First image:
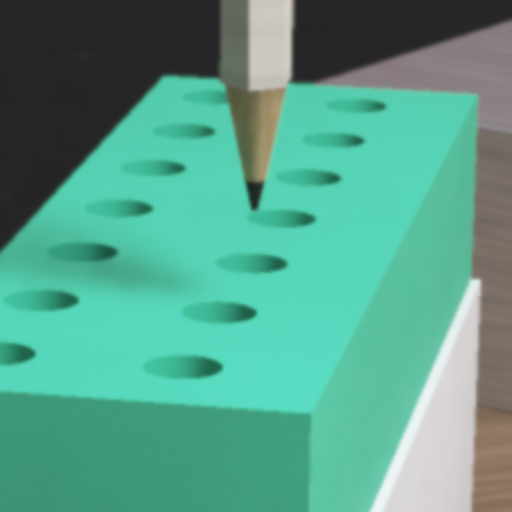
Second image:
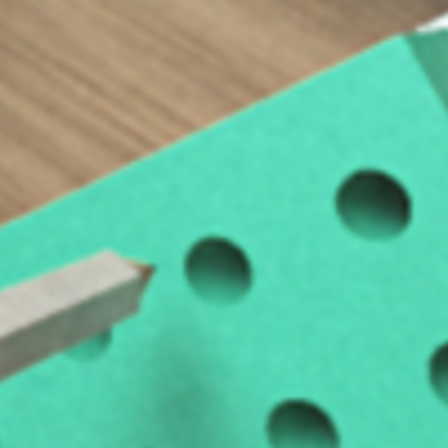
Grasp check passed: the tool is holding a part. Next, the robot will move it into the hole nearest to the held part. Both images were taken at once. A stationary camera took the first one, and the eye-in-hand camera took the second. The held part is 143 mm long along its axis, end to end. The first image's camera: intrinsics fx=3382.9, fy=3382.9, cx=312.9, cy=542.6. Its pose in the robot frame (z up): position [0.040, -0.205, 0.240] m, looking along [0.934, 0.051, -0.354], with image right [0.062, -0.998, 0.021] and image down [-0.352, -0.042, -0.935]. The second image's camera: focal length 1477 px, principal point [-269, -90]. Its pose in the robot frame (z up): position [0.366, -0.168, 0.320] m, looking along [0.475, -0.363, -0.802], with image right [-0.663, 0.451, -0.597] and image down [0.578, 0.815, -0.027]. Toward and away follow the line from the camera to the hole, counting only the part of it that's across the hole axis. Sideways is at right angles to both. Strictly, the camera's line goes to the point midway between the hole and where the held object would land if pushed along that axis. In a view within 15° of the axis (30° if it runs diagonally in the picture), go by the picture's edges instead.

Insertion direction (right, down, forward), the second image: [0.60, 0.03, 0.80]
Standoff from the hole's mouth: 12.7 mm
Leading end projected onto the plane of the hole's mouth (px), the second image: [186, 253]
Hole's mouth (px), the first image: [219, 312]
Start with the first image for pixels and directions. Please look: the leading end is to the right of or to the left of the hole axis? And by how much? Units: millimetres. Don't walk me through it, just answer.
4.2 mm right
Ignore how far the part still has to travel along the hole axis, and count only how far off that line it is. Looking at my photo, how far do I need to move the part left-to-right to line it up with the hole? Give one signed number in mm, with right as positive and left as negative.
-4.2 mm
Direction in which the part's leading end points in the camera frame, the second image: [0.55, 0.06, 0.83]
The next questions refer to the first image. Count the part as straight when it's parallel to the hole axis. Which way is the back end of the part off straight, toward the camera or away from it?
Toward the camera, by 3°.
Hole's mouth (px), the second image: [218, 270]
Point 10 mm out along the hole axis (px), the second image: [192, 283]
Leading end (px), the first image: [254, 210]
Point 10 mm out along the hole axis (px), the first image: [220, 235]
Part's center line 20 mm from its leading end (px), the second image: [100, 291]
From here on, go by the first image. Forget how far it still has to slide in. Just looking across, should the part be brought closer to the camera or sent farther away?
closer
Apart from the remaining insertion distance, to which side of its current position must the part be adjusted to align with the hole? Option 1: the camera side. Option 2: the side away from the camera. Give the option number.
1
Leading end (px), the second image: [152, 268]
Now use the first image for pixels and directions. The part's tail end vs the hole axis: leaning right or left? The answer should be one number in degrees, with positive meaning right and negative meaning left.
0
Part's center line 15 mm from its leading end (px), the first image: [255, 94]
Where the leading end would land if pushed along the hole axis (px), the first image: [252, 307]
